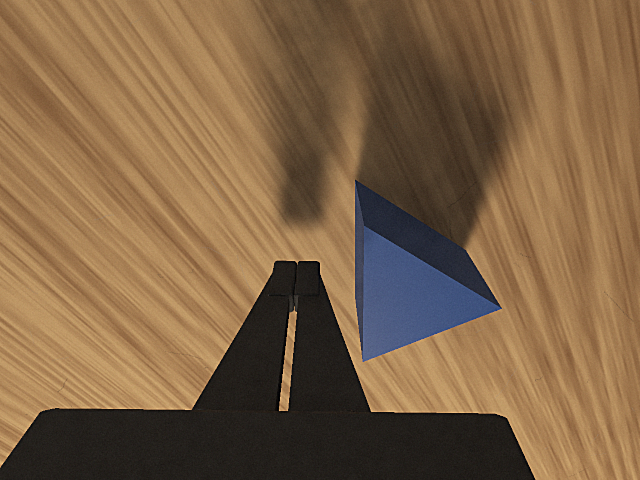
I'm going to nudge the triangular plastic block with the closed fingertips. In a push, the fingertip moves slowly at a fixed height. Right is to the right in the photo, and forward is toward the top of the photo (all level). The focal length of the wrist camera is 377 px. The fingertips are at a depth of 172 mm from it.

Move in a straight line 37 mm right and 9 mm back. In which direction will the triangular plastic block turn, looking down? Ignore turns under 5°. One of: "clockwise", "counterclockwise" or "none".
counterclockwise

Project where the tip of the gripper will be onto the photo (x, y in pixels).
[376, 285]

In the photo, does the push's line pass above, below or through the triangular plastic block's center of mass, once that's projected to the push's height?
Below it

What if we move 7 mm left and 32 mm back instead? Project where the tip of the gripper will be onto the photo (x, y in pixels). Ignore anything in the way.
[285, 322]
